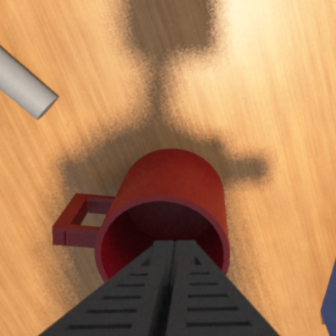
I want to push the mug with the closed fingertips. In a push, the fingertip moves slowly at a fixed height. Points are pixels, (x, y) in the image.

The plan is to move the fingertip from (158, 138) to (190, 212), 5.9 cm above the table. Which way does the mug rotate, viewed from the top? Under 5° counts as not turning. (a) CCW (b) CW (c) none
b
